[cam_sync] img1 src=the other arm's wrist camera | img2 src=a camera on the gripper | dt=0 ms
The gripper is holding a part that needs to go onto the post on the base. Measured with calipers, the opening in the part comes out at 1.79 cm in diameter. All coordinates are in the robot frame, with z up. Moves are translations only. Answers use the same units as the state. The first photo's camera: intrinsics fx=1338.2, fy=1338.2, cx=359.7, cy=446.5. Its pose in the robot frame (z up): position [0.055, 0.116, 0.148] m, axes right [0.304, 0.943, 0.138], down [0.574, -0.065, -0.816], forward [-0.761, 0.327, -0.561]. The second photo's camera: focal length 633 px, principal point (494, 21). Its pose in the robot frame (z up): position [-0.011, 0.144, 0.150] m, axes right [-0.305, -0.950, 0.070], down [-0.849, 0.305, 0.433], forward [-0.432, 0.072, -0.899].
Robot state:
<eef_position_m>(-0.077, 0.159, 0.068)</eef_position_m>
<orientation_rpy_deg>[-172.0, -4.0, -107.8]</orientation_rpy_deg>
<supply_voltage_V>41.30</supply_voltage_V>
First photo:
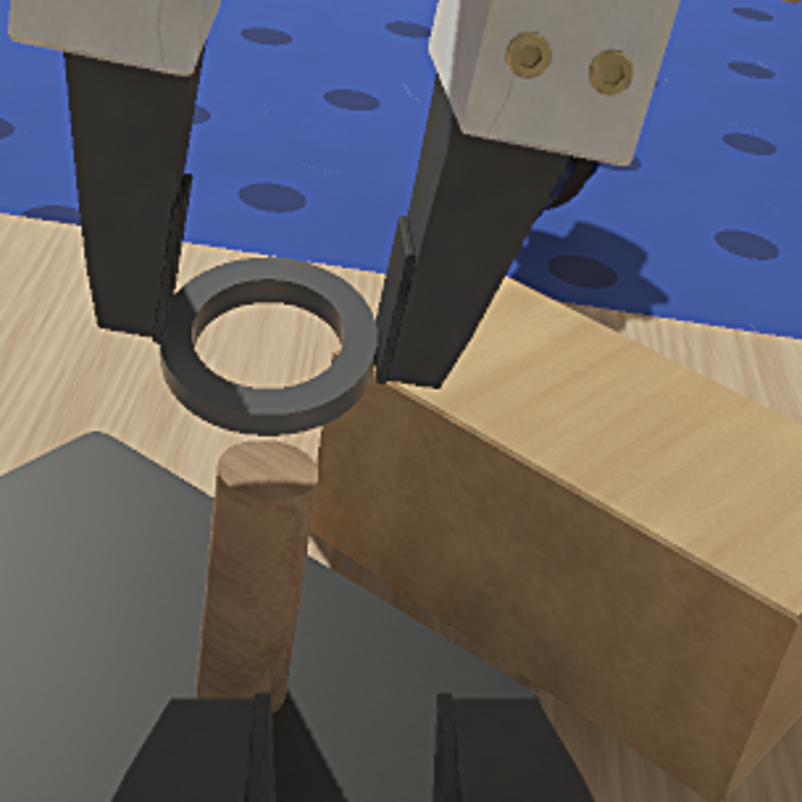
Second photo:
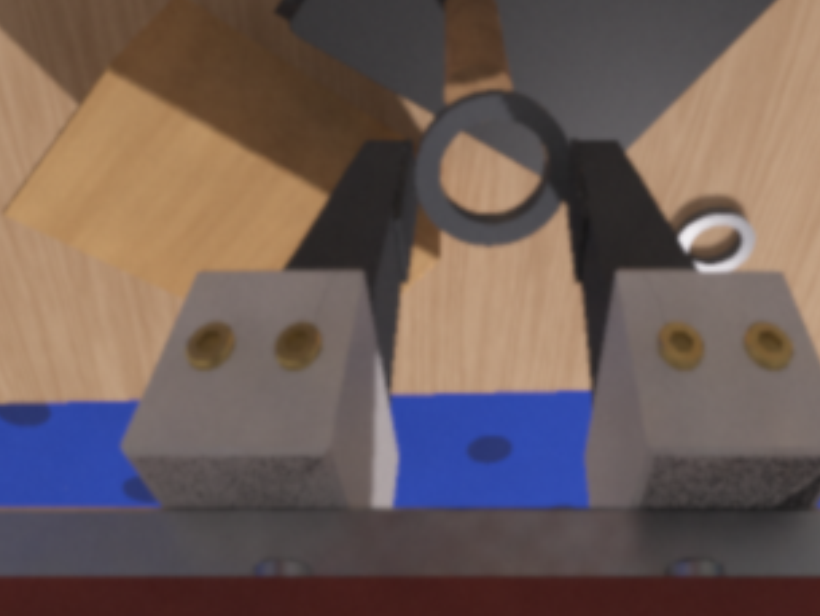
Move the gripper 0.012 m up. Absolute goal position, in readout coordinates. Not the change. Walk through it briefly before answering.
Now at (-0.077, 0.159, 0.068)
Move by (0.000, 0.000, 0.012)
x: -0.077 + 0.000 = -0.077
y: 0.159 + 0.000 = 0.159
z: 0.068 + 0.012 = 0.080
=> (-0.077, 0.159, 0.080)
